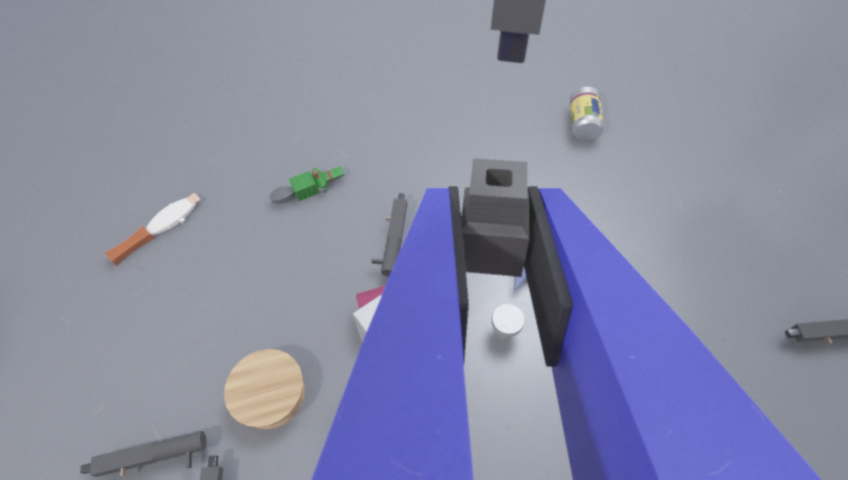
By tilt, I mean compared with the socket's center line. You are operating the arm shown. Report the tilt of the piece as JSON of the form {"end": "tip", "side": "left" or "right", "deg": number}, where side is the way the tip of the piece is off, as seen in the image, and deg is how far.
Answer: {"end": "tip", "side": "left", "deg": 2.2}
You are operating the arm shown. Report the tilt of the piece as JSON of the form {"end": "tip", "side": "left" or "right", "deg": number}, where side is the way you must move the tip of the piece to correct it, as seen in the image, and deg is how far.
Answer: {"end": "tip", "side": "right", "deg": 2.2}
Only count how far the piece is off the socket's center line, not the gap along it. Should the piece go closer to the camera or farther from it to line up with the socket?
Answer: Closer
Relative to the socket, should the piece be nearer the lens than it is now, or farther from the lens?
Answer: Nearer
